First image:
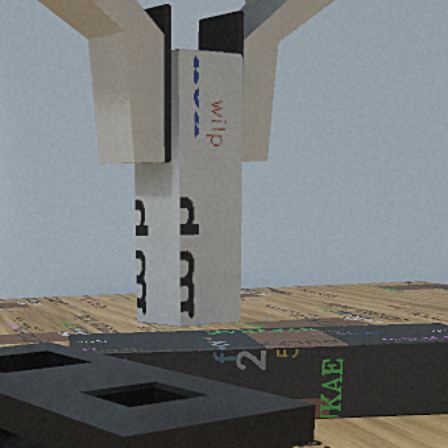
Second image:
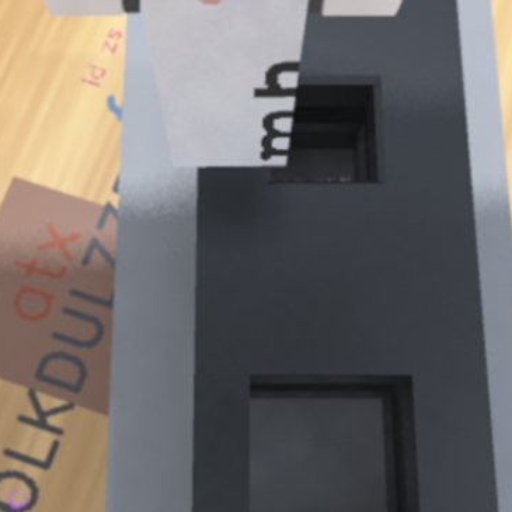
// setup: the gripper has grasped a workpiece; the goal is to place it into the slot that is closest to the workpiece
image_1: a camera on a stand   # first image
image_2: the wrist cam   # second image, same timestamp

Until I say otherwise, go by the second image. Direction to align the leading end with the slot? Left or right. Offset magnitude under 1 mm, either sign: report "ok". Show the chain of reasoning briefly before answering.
Leading end at (229, 115), slot at (323, 128)
Gap along the axis ≈ 12.9 mm
Pushed straight in, it lands at (229, 158)
Its miss has a component of 90.2 px left
Scale that way ≈ 6.21 px/mm
Offset = 90.2 / 6.21 = 14.5 mm
=> right
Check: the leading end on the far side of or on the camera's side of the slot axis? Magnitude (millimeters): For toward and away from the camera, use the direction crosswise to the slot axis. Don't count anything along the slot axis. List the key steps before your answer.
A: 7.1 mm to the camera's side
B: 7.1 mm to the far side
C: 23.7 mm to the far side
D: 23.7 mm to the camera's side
The second image: leading end at (229, 115), slot at (323, 128)
The first image: leading end at (188, 321), slot at (143, 393)
Let g be the gap along the axis, d the offset away from the second image's camera, and s the offset to the right in the second image
s ≈ -14.5 mm
In the second image it looks -1.0 mm out along the axis: 0.51 g + 0.86 d + 0.1 s = -1.0
In the first image it looks 15.1 mm out along the axis: 0.98 g - 0.17 d - 0.09 s = 15.1
Solving: g = 12.8 mm, d = -7.1 mm
=> A
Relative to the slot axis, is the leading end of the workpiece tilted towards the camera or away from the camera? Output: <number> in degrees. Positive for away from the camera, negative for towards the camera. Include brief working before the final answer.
Leading end at (229, 115)
20 mm back along its center line: (226, 27)
If it were straight, that would be at (228, 23)
The difference has a component of 4.0 px towards the camera
At about 7.51 px/mm, that's 4.0 / 7.51 = 0.5 mm
Its back end leans asin(0.5 / 20) = 1° that way, so its leading end points away from the camera
=> 1
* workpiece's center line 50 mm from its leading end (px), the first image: (187, 68)
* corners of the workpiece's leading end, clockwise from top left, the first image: (137, 321), (195, 316), (240, 321), (180, 327)
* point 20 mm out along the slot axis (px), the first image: (142, 294)
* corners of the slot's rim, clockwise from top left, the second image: (269, 80), (374, 81), (379, 177), (270, 177)
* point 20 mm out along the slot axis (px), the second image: (341, 52)
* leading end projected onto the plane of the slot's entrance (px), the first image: (188, 381)
